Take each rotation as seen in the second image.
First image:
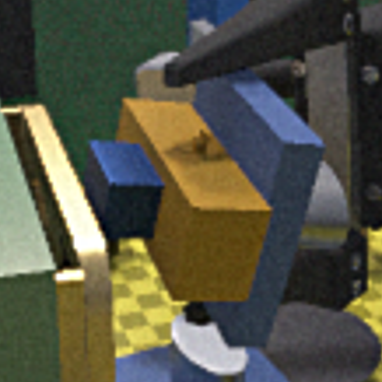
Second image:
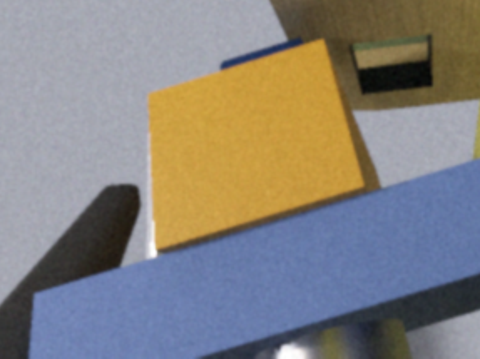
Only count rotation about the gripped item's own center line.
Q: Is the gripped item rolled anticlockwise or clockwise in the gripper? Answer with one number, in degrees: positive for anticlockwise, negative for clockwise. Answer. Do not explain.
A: 12
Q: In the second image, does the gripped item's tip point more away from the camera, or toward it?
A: Away
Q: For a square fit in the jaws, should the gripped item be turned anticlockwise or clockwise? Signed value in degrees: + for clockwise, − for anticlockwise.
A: 12
